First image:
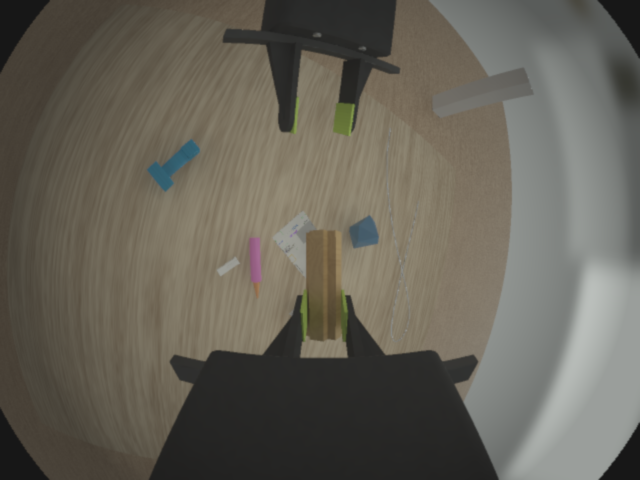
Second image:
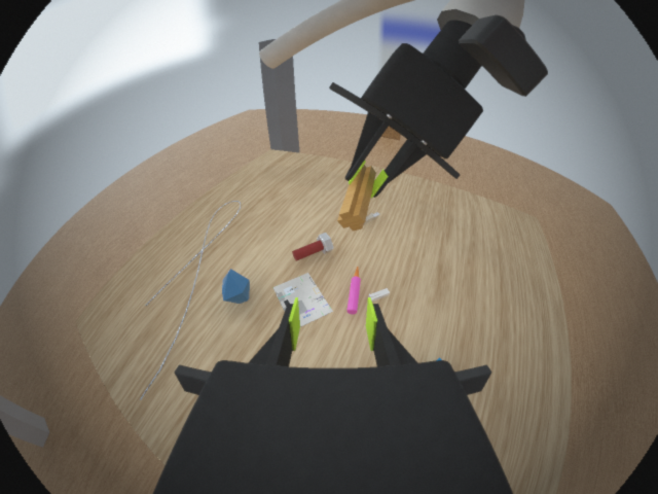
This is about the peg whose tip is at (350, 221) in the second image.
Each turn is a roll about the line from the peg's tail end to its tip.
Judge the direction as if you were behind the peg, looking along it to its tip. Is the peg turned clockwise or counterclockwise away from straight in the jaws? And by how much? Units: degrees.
26° counterclockwise
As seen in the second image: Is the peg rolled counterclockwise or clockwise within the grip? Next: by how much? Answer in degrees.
26° clockwise
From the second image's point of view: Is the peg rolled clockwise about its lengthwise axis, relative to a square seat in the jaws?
yes
